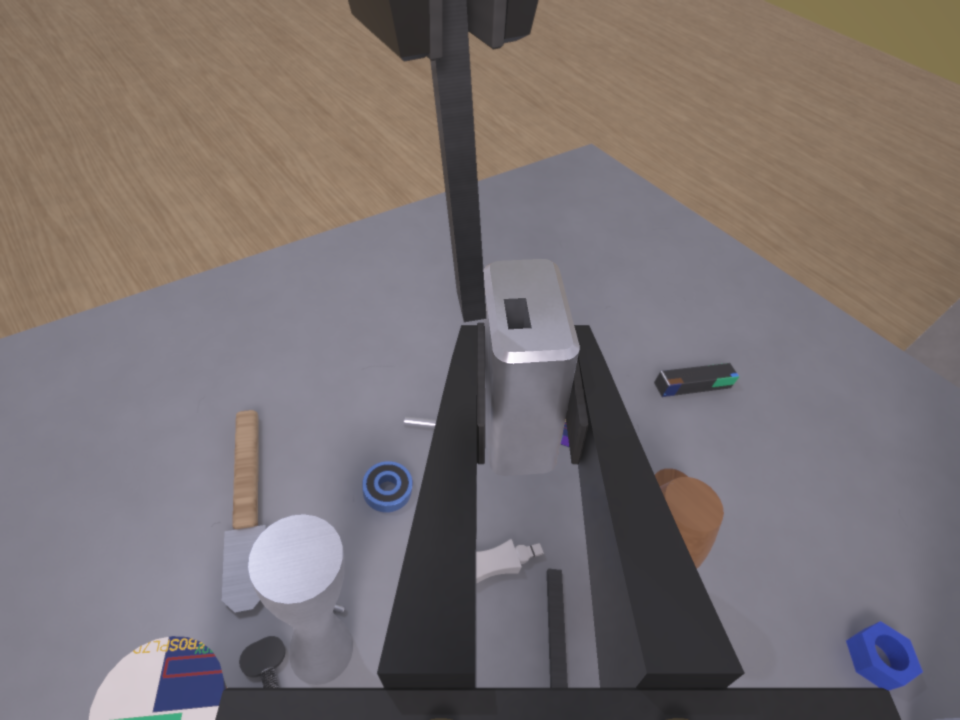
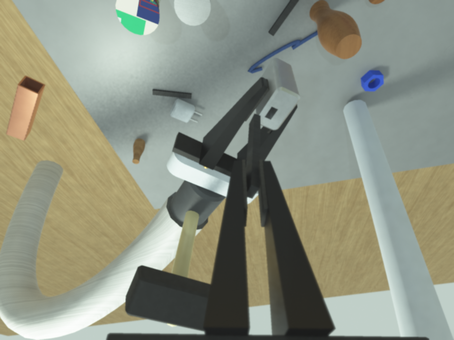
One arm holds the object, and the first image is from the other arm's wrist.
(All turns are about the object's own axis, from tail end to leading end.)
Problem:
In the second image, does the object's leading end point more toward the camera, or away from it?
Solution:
away

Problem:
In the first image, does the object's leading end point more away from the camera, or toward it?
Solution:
away

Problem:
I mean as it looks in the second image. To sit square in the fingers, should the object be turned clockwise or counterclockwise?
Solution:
counterclockwise

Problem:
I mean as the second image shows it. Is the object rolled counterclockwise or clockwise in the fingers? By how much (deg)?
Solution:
clockwise, 20°

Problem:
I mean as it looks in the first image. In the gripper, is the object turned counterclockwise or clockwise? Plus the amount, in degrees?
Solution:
clockwise, 20°

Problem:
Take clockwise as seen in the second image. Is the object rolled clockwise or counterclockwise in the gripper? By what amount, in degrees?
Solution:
clockwise, 20°
